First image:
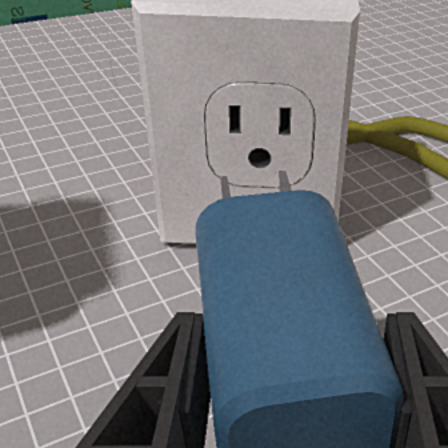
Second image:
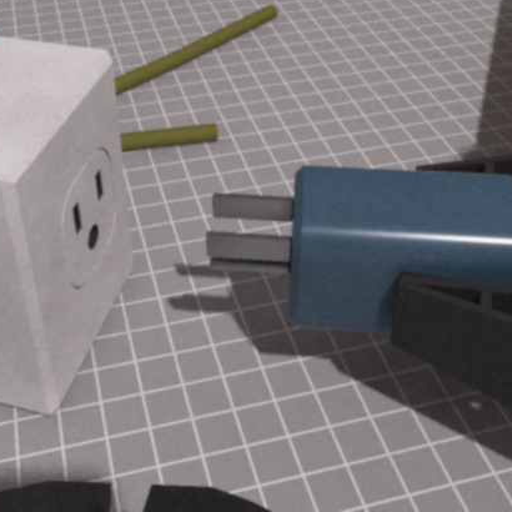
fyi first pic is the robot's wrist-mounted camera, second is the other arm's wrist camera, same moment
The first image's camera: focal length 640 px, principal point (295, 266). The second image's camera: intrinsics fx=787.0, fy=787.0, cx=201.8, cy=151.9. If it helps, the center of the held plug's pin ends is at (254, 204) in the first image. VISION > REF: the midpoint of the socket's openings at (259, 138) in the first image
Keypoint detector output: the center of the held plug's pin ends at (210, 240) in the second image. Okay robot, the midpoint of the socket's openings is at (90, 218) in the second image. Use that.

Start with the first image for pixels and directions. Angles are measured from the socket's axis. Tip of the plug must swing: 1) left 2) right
2
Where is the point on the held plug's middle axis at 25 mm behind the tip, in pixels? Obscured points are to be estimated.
(270, 276)
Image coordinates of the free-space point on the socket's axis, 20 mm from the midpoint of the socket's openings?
(256, 180)
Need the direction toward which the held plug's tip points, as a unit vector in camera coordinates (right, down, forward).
[-0.17, -0.64, 0.75]
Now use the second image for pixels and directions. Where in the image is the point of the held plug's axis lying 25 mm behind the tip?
(321, 247)
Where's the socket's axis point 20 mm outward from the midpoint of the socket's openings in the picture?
(170, 232)
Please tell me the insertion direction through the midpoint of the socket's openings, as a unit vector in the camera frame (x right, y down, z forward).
[-0.96, -0.15, 0.25]
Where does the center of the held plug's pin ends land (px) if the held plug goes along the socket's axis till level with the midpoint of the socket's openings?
(91, 218)
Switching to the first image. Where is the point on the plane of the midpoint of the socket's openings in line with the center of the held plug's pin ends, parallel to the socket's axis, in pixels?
(260, 138)
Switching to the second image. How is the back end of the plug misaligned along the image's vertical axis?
Tilted up
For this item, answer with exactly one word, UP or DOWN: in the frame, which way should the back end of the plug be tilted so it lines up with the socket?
DOWN
